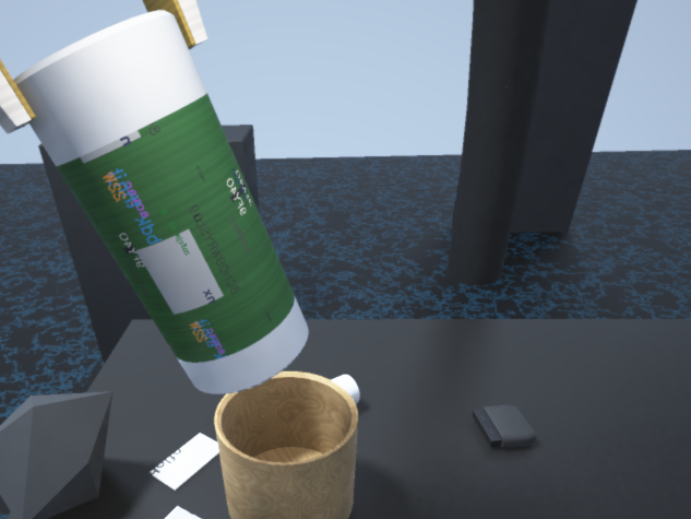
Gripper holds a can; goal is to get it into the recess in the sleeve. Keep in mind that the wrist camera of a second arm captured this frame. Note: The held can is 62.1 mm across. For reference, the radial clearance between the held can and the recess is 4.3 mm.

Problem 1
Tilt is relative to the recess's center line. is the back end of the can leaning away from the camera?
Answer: yes

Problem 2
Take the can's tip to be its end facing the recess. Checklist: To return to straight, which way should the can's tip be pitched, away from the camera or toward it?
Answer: The tip should be pitched 2° away from the camera.
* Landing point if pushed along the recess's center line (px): (256, 415)
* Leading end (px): (250, 354)

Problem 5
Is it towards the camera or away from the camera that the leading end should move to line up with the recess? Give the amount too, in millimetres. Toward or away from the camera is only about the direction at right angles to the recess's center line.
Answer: Away, 1 mm

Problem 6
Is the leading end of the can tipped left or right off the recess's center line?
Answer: Right
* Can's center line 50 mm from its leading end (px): (203, 264)
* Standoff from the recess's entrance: 39 mm
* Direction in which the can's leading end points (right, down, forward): [0.37, 0.76, 0.53]
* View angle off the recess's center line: 50 deg
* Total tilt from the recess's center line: 20 deg
